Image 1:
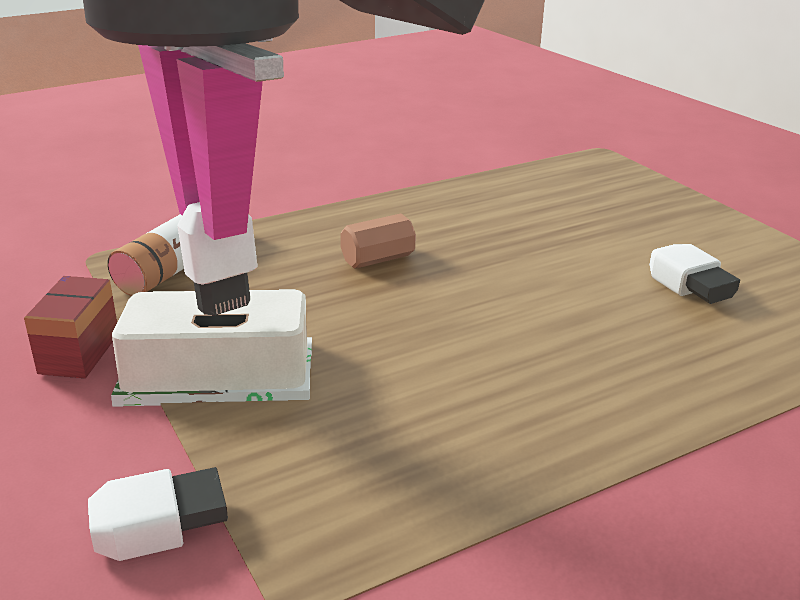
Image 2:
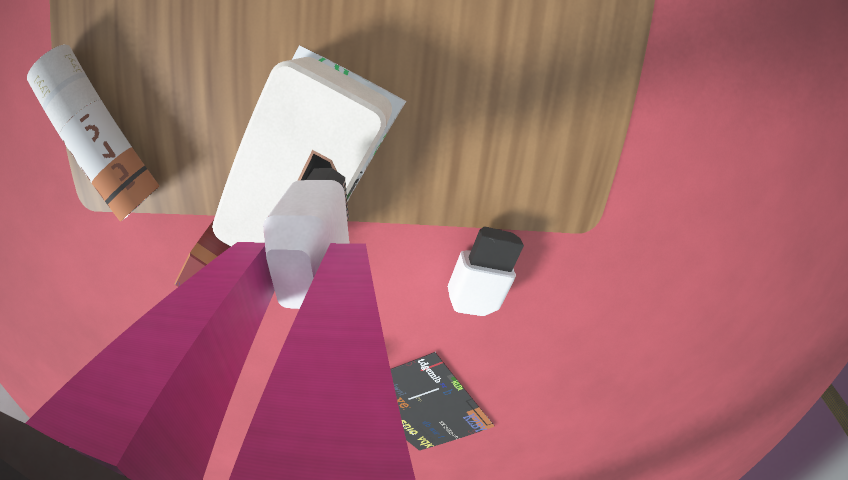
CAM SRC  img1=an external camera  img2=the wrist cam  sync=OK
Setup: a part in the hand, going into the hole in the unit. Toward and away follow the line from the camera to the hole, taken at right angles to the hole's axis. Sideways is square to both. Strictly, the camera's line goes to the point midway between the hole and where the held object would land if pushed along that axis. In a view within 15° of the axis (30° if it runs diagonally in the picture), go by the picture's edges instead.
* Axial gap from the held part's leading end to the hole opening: 9 mm
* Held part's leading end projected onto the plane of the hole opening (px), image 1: [228, 329]

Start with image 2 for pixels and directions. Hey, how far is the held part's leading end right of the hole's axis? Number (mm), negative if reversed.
6
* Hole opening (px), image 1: [219, 320]

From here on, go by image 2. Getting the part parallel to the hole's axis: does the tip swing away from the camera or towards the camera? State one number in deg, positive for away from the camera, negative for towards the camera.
3

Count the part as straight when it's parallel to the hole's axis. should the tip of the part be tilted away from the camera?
yes
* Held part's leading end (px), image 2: [332, 197]

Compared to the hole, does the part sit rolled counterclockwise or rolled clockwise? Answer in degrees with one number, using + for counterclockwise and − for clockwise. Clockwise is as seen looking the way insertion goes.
31

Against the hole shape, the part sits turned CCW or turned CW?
CCW
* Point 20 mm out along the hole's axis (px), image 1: [215, 268]
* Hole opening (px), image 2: [314, 185]
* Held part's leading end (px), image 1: [226, 306]
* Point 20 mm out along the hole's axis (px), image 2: [294, 215]
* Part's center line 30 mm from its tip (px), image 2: [301, 261]
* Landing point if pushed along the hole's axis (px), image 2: [338, 185]
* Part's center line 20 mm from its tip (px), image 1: [219, 251]

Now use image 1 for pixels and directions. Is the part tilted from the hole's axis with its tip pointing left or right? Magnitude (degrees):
Right, 3°

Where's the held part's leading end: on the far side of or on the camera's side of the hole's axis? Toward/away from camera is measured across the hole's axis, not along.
Camera's side

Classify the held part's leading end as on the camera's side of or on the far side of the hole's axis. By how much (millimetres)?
Camera's side, 7 mm
